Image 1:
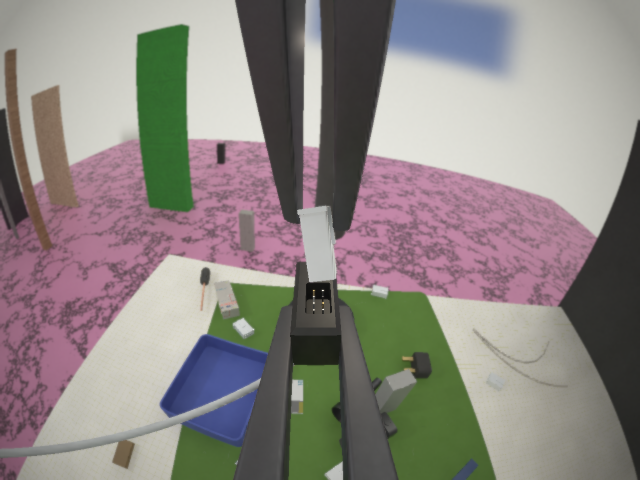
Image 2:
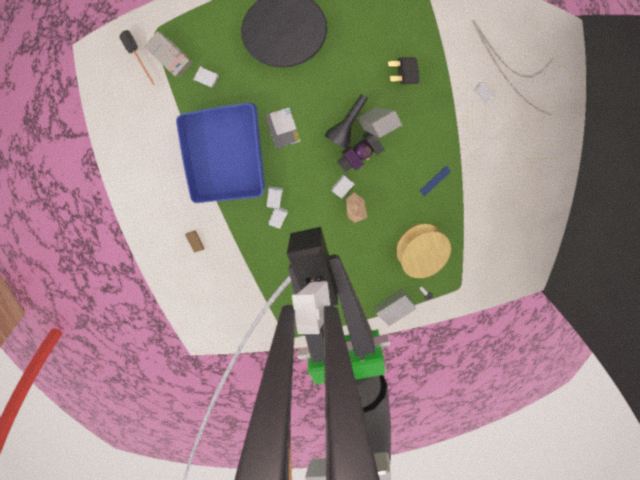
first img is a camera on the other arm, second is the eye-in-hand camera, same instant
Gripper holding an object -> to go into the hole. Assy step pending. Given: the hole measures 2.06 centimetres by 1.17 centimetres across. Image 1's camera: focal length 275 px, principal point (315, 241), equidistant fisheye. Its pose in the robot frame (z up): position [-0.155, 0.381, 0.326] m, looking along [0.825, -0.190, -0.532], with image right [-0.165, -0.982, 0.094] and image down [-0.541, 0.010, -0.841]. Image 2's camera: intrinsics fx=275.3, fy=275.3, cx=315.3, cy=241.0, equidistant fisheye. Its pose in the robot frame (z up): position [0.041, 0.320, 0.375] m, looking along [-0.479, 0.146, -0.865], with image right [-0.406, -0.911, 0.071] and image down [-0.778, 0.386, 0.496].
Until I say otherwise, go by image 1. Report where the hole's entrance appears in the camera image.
(318, 297)

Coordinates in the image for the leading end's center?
(323, 275)

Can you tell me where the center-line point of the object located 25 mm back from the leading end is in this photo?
(315, 218)

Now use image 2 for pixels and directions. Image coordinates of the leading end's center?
(320, 297)

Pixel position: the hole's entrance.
(317, 288)

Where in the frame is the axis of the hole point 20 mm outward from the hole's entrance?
(317, 311)

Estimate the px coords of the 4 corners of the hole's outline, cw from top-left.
(304, 278), (322, 274), (330, 298), (313, 301)

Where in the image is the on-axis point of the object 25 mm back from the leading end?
(308, 311)

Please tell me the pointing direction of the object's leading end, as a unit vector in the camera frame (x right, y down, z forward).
[0.27, -0.11, 0.96]

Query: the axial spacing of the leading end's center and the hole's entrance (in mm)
11 mm

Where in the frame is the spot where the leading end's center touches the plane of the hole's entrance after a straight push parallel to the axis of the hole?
(320, 285)

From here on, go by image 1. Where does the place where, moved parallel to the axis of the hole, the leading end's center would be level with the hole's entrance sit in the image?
(323, 294)

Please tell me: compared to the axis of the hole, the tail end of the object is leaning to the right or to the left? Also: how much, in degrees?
left, 9°

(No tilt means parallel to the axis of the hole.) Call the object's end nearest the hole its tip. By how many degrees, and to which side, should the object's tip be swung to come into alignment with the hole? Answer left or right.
9 degrees, left

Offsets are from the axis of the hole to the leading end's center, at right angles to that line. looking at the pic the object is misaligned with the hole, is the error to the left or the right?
to the right

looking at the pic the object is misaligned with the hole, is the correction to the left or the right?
to the left

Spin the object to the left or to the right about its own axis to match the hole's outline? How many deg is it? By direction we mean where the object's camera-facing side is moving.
right, 3°

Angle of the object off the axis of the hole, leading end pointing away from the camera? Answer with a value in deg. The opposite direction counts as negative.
-28

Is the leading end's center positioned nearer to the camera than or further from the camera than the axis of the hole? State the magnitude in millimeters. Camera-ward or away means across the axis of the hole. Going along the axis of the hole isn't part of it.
further, 2 mm

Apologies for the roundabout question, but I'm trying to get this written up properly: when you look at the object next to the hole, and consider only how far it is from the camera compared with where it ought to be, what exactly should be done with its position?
Move it closer to the camera

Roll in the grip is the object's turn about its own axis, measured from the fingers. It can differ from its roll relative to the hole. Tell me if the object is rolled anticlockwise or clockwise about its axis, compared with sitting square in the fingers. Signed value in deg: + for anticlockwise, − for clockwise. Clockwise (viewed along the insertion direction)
+9

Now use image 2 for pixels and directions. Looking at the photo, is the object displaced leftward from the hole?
No

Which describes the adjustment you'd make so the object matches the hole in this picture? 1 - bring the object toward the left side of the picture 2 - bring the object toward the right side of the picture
1

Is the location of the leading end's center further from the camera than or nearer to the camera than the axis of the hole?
nearer
